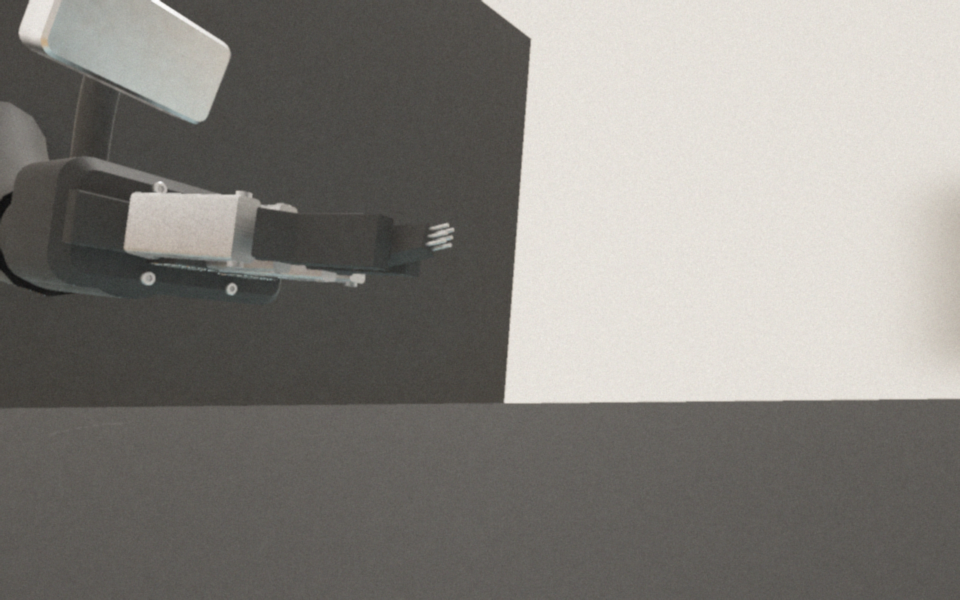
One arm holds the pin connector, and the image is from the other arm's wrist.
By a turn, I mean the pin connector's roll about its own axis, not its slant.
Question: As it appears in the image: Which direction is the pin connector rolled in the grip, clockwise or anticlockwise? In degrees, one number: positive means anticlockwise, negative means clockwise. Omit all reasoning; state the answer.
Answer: -21
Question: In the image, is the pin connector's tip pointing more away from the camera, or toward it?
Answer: toward
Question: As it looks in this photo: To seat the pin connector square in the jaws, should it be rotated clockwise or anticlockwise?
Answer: anticlockwise
